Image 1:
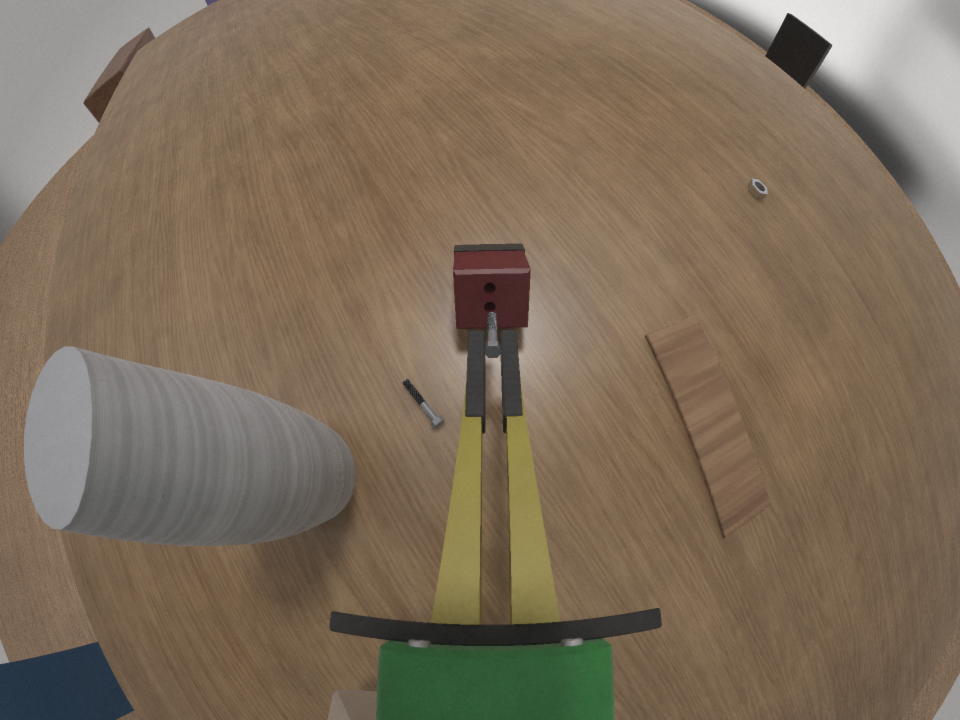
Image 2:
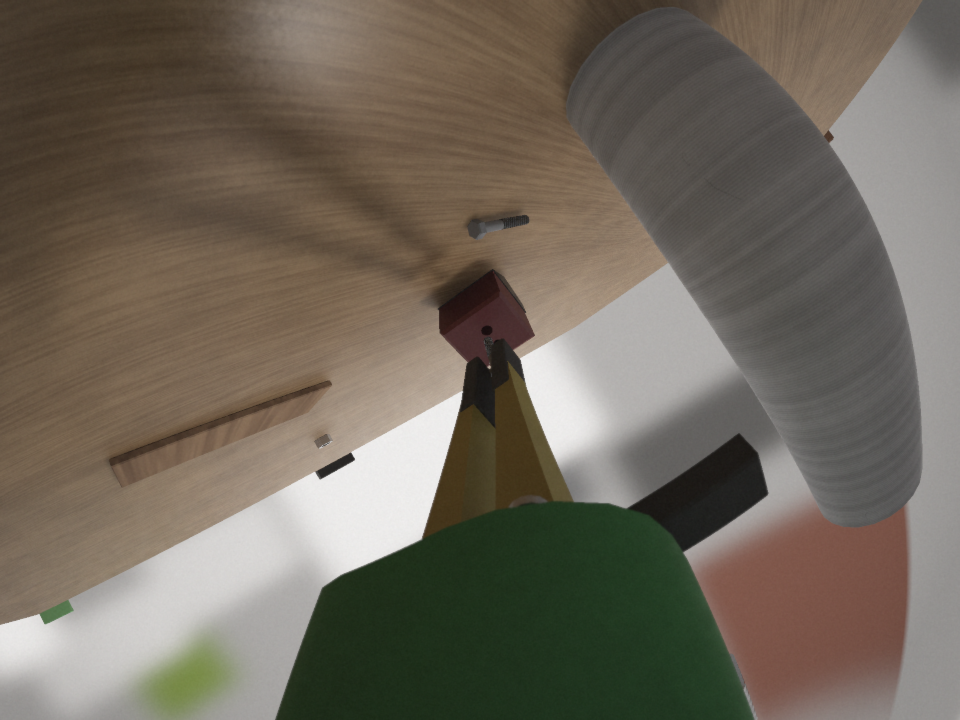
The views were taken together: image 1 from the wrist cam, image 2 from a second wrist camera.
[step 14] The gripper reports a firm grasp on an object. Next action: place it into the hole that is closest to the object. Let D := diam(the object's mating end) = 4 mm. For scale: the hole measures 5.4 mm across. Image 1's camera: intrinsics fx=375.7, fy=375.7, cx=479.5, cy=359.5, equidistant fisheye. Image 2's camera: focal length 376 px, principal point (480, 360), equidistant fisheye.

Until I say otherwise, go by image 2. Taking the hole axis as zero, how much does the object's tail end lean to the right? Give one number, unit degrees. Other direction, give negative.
2
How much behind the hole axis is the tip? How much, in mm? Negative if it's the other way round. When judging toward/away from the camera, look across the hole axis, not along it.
0.1
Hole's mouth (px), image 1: (489, 307)
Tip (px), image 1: (492, 315)
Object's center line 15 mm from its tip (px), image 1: (492, 333)
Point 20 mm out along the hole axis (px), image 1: (492, 329)
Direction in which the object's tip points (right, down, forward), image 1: [0.02, -0.59, 0.81]
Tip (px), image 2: (487, 340)
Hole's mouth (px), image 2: (486, 330)
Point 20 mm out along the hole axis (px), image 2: (492, 354)
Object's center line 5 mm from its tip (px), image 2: (489, 345)
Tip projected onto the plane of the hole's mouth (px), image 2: (485, 331)
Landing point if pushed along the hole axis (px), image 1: (491, 307)
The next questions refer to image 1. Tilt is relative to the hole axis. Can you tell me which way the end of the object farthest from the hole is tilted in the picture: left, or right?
Left
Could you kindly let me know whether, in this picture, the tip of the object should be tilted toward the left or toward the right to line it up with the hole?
The tip should be tilted toward the left.
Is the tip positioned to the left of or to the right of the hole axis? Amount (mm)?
0.6 mm right
